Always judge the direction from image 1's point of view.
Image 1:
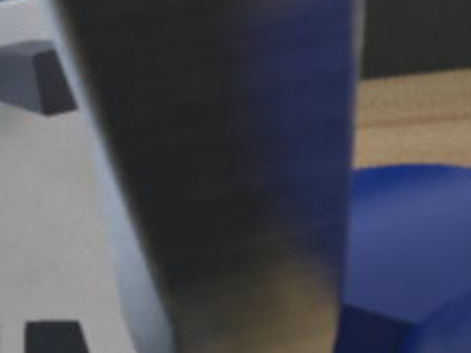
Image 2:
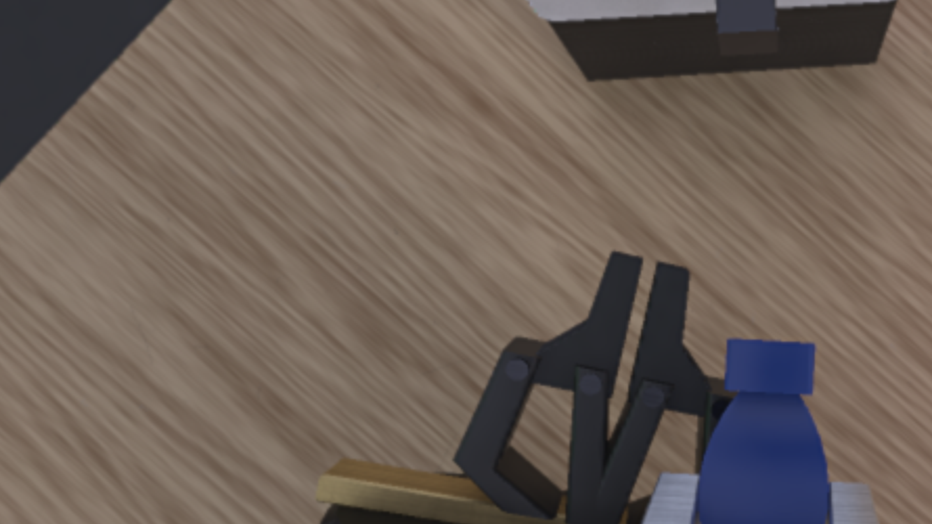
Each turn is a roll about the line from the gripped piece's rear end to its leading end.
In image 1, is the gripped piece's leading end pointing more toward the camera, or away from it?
Away

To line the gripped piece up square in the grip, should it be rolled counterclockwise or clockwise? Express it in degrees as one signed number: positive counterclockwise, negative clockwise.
-2
